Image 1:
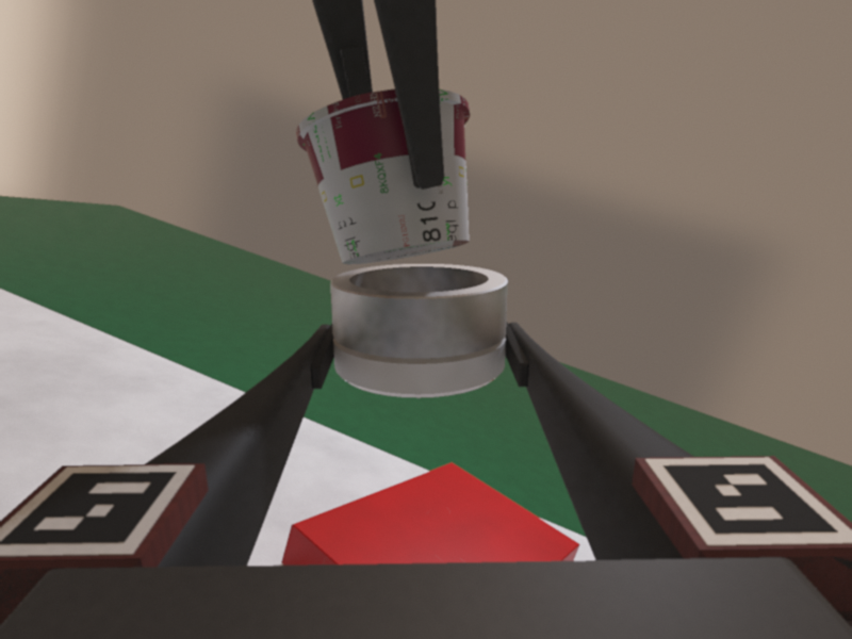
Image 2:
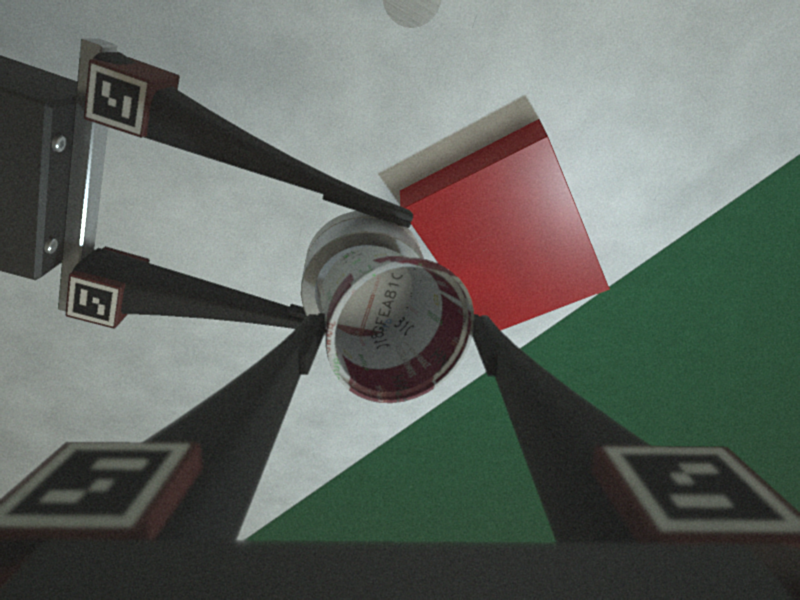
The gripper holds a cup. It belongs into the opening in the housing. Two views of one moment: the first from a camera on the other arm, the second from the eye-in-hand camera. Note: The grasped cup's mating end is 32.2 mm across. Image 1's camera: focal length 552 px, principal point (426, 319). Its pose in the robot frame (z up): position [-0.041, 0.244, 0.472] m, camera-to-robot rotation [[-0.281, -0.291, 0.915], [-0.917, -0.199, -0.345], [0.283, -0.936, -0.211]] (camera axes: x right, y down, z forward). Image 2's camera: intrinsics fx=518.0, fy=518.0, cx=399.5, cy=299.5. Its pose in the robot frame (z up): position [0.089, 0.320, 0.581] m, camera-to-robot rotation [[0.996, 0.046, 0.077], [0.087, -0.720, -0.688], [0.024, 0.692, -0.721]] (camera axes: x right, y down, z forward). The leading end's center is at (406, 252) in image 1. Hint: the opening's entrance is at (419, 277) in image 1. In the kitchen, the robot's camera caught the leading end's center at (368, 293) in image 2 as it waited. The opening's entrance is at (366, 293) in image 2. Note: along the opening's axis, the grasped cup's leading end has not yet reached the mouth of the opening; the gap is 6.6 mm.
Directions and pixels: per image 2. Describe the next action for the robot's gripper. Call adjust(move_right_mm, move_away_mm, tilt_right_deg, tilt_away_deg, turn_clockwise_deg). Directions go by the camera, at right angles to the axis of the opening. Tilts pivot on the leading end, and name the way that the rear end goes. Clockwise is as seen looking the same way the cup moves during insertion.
adjust(-0.7, 3.2, -15, 4, 0)
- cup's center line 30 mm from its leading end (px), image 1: (385, 133)
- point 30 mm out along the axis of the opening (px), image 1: (418, 155)
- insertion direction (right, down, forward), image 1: [0.01, 0.97, 0.26]
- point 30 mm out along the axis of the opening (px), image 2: (370, 339)
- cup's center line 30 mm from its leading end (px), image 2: (401, 331)
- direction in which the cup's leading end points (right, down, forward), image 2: [-0.35, -0.36, 0.87]
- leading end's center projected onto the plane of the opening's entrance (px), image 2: (368, 285)
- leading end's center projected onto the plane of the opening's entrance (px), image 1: (406, 278)

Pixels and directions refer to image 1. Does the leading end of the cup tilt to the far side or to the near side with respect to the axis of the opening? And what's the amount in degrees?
near side, 13.0 deg

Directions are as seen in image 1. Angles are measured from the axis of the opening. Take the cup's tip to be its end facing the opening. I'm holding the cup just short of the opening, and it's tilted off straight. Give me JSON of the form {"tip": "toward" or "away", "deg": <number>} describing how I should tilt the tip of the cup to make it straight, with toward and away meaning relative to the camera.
{"tip": "away", "deg": 13.0}
